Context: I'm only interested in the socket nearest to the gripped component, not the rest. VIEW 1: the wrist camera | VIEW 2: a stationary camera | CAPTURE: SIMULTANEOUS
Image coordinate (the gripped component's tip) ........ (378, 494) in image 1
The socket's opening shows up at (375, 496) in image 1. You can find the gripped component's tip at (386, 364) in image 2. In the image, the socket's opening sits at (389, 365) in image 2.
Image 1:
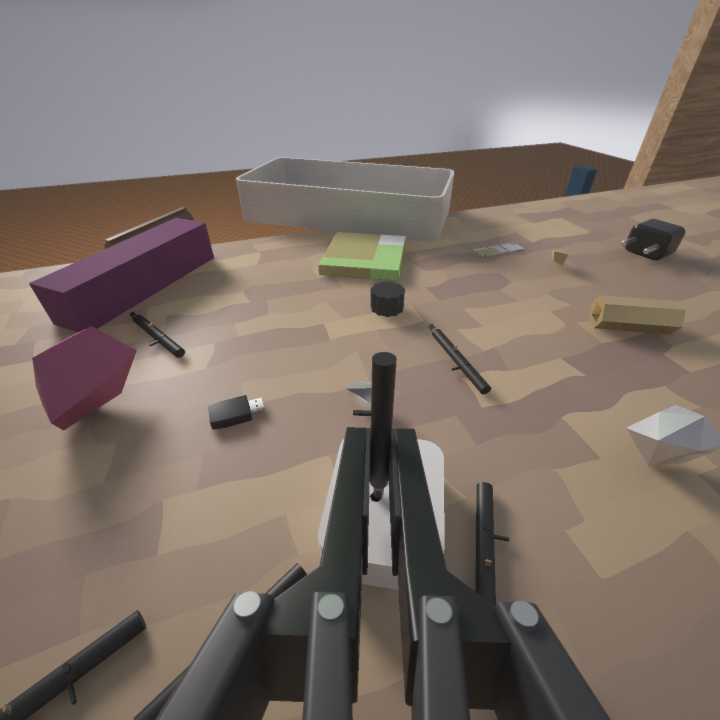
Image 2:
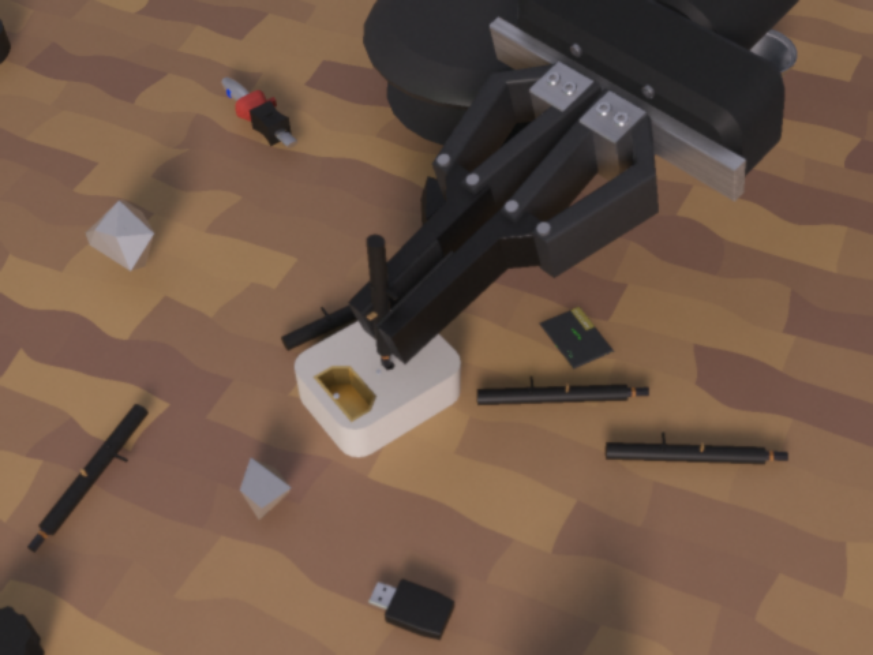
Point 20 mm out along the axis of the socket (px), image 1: (377, 463)
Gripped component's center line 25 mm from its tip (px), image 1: (380, 451)
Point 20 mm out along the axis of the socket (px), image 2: (386, 330)
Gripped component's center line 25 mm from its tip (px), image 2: (382, 319)
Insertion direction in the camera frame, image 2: [0.02, 0.64, 0.77]
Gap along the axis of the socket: 1 mm
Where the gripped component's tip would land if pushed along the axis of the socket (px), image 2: (386, 365)
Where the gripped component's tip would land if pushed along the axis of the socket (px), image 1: (378, 495)
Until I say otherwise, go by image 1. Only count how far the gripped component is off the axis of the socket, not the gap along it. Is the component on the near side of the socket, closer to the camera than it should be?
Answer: No
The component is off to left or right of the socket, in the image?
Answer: Right
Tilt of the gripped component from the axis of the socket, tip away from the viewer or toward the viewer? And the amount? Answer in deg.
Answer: 0°
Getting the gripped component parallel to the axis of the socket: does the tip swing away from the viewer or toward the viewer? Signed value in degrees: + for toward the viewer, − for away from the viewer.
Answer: 0
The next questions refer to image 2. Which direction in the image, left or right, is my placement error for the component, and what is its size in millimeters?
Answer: Left, 1 mm
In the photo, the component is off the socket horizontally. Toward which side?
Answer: The left side
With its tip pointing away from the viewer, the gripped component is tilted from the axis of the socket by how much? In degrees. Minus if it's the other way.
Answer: 0
